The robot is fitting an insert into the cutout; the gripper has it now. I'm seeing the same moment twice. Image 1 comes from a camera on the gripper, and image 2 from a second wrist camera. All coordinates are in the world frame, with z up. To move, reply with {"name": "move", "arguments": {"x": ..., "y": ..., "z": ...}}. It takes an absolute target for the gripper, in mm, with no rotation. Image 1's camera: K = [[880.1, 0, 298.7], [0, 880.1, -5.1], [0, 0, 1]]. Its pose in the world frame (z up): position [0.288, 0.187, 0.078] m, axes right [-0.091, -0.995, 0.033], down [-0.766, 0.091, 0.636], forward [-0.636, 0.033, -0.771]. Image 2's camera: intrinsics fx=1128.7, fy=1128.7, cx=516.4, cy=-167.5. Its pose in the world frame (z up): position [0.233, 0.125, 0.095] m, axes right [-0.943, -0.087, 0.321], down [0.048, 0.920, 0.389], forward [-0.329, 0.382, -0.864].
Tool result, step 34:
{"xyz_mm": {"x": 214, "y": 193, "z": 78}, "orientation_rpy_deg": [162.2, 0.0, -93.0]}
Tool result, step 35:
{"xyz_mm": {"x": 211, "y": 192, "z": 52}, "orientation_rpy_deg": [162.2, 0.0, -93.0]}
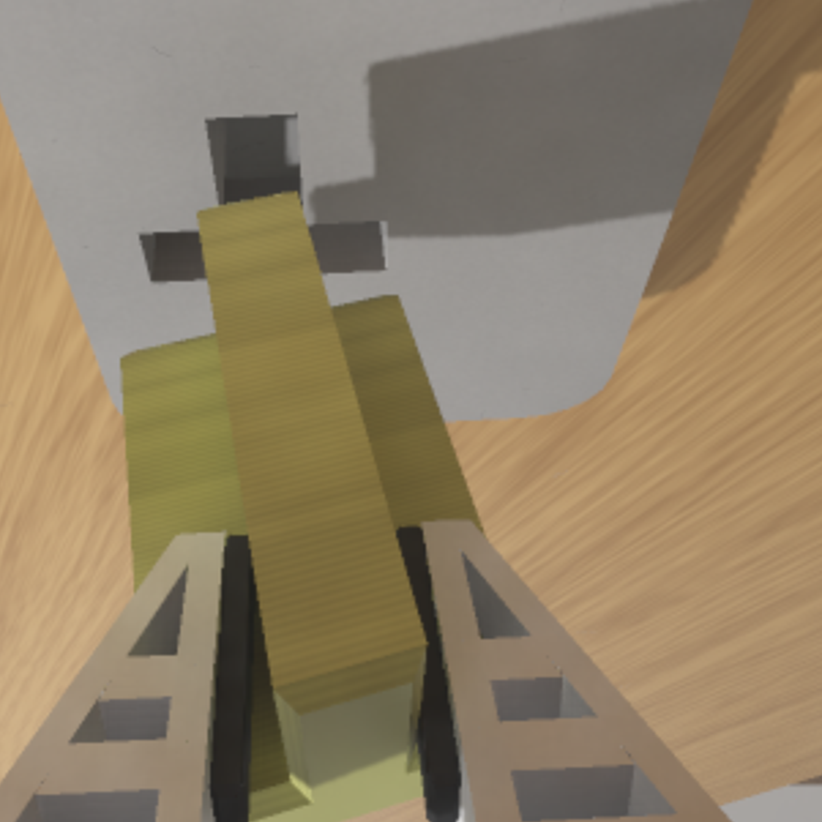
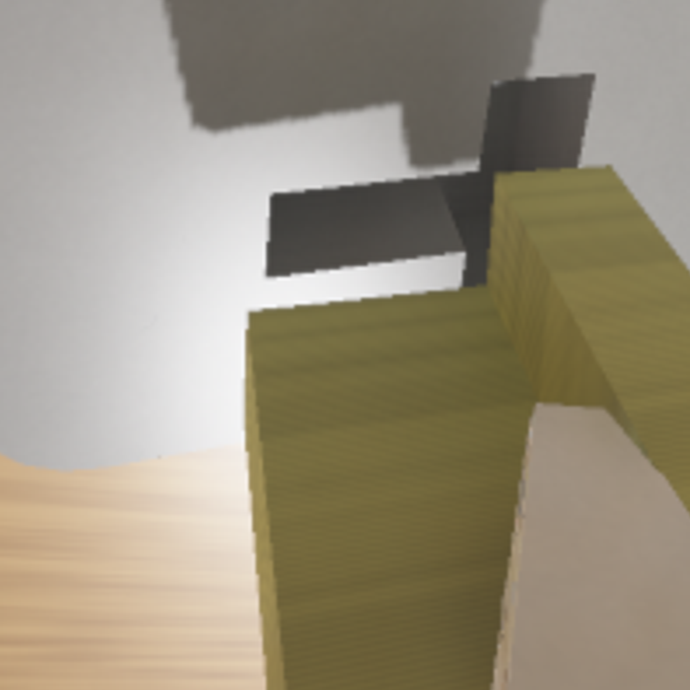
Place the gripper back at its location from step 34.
{"name": "move", "arguments": {"x": 214, "y": 193, "z": 78}}
